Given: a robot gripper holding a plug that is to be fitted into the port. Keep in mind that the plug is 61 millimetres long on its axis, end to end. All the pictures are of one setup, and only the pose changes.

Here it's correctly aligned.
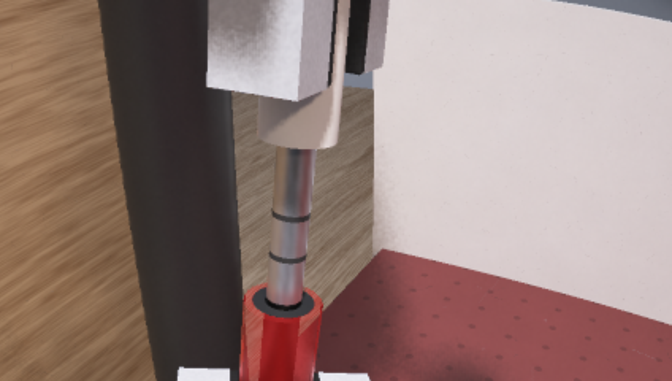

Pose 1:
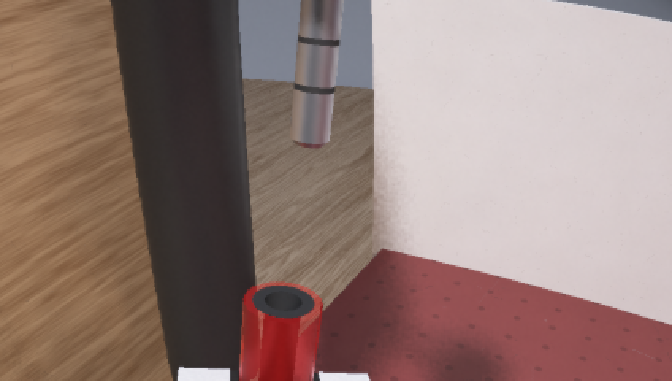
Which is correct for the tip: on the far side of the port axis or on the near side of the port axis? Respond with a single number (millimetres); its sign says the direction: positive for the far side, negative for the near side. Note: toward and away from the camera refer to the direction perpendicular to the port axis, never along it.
2
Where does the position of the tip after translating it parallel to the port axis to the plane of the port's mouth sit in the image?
(294, 297)
